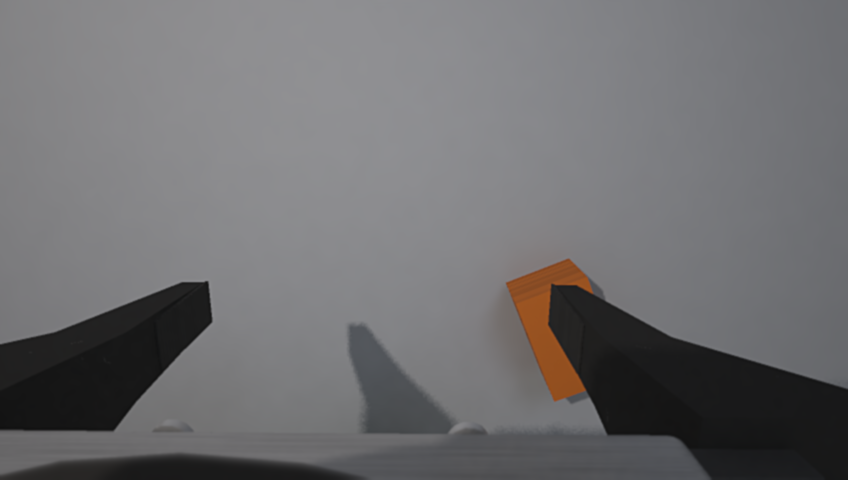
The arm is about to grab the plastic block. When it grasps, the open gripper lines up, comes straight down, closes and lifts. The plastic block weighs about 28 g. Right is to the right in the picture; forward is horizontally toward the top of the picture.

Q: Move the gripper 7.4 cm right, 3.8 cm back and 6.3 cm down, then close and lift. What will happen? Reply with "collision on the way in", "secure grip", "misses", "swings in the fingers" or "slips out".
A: secure grip

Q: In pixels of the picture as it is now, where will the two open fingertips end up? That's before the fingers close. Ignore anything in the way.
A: [462, 332] and [684, 334]

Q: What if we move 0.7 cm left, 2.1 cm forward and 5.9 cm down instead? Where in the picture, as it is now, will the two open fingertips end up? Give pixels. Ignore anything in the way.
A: [250, 190] and [495, 192]

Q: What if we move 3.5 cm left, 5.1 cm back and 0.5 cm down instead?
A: [121, 451] and [420, 453]
